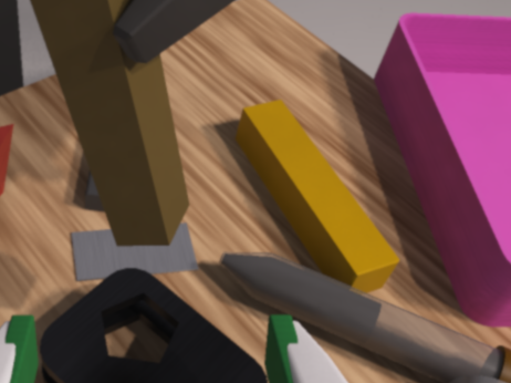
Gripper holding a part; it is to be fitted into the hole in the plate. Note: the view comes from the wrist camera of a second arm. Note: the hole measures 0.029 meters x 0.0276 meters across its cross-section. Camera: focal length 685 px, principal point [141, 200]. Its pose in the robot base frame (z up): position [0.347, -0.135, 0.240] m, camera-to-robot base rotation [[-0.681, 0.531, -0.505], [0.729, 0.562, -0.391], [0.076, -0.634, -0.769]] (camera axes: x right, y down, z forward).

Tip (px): [146, 216]
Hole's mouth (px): [138, 328]
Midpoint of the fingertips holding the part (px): [76, 16]
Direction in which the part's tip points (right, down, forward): [0.17, 0.62, 0.76]
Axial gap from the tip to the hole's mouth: 62.8 mm
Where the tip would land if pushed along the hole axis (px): [132, 322]
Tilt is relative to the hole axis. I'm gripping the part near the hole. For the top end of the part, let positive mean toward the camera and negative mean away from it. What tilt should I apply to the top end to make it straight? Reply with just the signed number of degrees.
-2
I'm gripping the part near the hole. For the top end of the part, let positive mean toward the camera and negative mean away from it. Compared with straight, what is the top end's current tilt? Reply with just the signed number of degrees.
2
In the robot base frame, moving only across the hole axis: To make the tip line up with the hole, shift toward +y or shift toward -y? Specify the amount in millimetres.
+y, 3.0 mm
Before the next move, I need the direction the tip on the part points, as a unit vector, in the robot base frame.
[-0.17, 0.18, -0.97]
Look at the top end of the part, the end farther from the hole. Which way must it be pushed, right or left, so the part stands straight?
Right
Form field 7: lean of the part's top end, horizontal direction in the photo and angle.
Left, 14°
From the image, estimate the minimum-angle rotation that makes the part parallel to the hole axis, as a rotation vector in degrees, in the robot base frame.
[-10, -10, 0]
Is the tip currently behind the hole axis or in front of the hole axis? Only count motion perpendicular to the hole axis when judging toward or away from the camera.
Behind
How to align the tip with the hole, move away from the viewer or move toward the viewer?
Toward
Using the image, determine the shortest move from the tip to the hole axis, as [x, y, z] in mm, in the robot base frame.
[0.1, 3.0, 0.0]
